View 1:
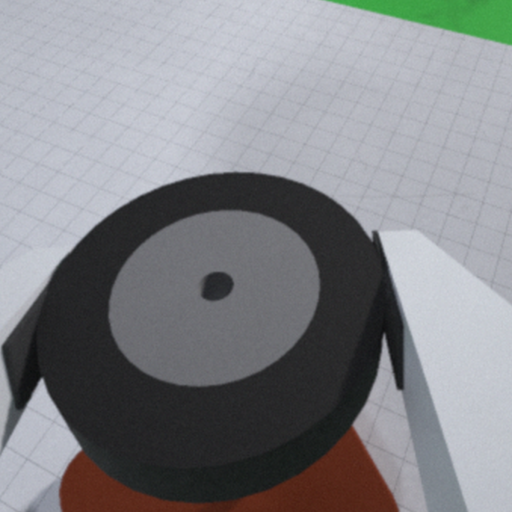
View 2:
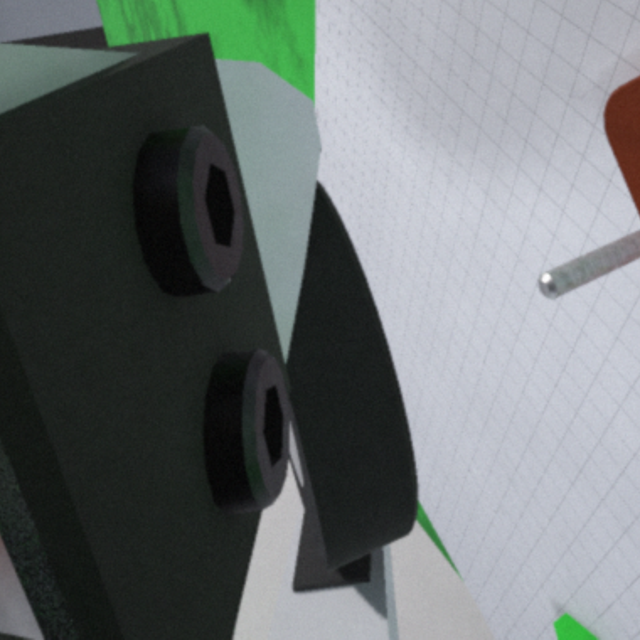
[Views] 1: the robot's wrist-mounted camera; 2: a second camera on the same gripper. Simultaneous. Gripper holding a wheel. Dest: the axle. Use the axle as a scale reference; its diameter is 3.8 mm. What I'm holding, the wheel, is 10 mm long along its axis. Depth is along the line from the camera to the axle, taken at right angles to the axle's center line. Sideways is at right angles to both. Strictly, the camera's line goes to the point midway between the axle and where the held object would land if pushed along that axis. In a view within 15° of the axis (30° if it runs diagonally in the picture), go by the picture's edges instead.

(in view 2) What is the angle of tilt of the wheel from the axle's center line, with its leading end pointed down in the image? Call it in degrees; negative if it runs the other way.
4
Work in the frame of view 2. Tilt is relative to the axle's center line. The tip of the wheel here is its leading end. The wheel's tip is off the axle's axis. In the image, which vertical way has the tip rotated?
Down
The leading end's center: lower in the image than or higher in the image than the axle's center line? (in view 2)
Higher
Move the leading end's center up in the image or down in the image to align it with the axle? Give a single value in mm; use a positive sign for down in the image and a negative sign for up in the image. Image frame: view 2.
4.0
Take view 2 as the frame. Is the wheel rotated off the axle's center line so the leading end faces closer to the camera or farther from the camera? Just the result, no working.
Closer
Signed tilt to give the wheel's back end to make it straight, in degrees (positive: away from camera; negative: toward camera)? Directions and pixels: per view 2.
-7°
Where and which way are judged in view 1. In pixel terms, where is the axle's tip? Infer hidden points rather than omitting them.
[223, 415]
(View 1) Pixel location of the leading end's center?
[225, 329]
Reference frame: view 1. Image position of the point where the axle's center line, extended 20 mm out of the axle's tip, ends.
[206, 368]
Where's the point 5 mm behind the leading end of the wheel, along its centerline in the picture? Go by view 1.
[220, 307]
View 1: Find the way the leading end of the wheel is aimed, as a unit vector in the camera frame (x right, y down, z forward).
[0.03, 0.79, 0.61]
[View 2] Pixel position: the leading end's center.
[349, 340]
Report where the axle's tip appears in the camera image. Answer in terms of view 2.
[543, 288]
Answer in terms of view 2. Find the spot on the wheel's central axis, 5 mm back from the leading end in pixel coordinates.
[308, 354]
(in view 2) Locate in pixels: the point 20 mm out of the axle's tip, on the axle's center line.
[420, 345]
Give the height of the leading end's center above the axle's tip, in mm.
28.4 mm
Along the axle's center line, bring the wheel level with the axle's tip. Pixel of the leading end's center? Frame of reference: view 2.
[532, 260]
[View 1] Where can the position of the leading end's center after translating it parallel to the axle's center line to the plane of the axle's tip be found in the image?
[245, 403]
